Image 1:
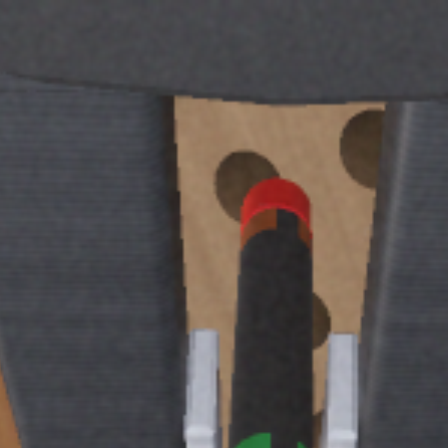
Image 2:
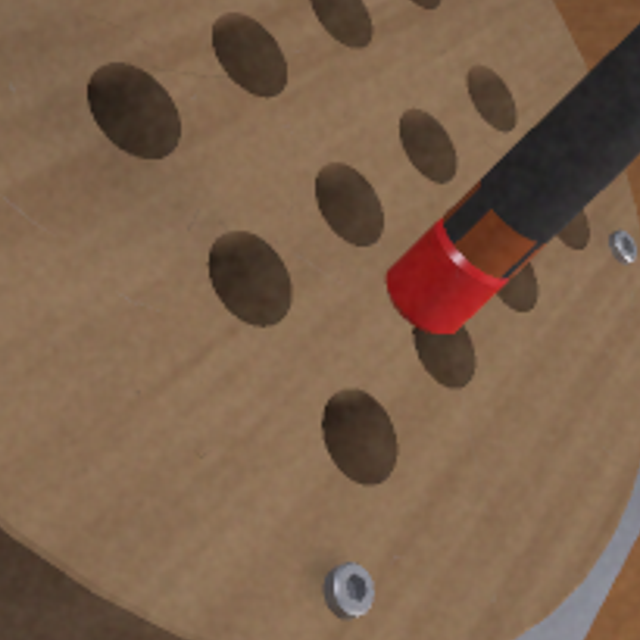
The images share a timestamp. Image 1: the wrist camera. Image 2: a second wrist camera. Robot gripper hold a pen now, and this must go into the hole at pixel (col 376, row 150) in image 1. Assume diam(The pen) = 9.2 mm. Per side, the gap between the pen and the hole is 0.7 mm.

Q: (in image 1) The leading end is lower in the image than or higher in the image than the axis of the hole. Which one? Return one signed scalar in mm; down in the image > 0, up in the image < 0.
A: 4
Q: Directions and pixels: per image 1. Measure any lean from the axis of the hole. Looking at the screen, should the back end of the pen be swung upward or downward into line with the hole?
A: upward
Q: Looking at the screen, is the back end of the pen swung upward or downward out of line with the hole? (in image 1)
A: downward
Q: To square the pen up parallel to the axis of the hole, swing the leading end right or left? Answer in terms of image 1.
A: right
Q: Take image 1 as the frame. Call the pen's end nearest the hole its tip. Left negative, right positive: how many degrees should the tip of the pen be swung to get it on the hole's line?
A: 18°
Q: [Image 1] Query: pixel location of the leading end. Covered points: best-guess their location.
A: (277, 209)
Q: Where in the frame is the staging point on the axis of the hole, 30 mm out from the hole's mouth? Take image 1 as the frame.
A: (309, 238)
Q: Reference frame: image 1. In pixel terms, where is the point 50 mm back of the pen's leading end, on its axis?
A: (271, 422)
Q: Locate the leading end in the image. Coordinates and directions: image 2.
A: (416, 306)
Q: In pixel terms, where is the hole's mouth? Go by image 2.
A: (251, 278)
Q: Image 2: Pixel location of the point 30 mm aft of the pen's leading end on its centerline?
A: (623, 104)
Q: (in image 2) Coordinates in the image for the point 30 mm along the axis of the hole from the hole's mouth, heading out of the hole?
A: (486, 157)
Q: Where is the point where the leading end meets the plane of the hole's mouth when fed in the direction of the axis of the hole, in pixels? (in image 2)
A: (307, 359)
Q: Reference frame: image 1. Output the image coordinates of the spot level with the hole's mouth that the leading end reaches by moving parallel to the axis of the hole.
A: (310, 169)
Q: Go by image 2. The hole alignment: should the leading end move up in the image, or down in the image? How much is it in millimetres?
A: up, 10 mm
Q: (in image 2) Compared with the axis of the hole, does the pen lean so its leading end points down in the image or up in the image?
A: down
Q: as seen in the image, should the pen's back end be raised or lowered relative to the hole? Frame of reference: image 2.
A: it should be lowered.
